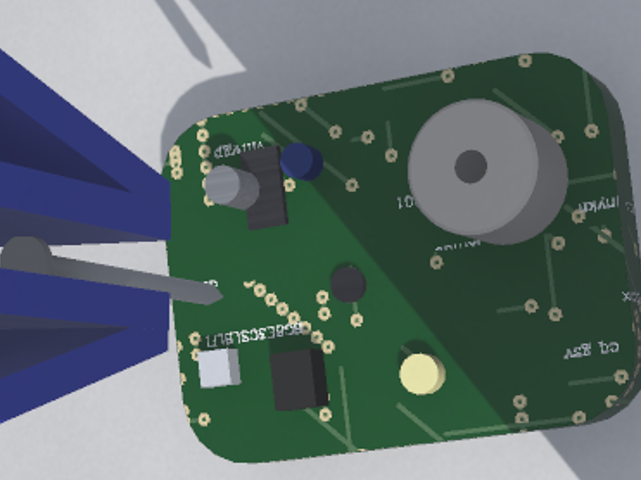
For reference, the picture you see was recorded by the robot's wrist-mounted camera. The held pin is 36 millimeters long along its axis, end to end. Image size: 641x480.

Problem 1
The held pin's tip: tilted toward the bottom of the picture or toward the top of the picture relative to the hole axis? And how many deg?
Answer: 1° down
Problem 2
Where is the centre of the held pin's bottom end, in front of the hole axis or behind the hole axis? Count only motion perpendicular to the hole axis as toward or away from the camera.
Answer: Behind
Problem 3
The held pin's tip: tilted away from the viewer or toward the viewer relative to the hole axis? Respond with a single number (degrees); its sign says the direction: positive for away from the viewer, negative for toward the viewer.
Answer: -2
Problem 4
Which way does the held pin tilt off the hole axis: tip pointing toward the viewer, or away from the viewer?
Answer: Toward
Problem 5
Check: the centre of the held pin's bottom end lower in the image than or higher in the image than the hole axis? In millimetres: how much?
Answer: 19.2 mm lower
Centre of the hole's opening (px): (470, 166)
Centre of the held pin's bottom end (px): (222, 296)
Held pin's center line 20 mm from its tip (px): (121, 279)
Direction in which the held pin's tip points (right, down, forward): [0.40, 0.03, 0.92]
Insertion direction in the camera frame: [0.37, 0.00, 0.93]
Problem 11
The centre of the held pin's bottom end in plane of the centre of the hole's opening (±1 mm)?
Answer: No
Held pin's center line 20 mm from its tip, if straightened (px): (127, 284)
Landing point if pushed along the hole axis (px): (306, 307)
